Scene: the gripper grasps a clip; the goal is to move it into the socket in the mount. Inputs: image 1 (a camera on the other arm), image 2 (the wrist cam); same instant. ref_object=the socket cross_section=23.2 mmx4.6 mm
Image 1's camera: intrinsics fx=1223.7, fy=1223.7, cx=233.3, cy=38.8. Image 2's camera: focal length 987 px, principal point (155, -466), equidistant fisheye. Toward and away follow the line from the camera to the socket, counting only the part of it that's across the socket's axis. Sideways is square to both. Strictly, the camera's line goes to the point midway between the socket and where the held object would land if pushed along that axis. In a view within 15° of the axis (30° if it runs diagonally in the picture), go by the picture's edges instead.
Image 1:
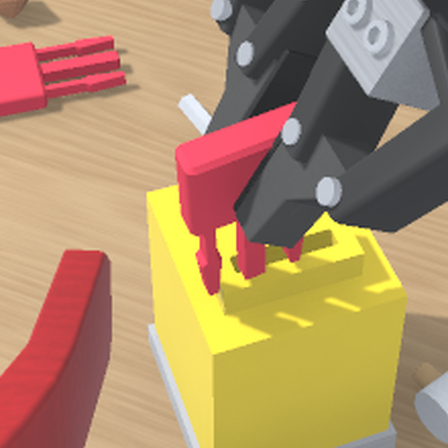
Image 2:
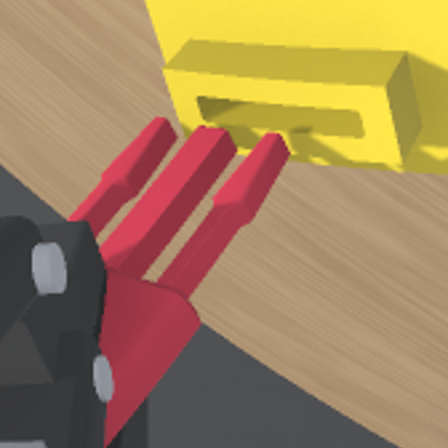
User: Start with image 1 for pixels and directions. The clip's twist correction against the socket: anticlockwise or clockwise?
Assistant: The twist correction is clockwise.

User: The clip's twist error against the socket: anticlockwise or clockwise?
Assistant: The twist error is anticlockwise.

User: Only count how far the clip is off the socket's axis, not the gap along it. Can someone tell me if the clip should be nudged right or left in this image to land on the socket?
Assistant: It should be nudged right.

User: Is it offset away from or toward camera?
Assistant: Toward

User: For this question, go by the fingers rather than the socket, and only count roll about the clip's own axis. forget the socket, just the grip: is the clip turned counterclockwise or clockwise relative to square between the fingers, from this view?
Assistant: counterclockwise

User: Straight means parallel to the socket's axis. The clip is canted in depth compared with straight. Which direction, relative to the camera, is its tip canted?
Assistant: Away from the camera
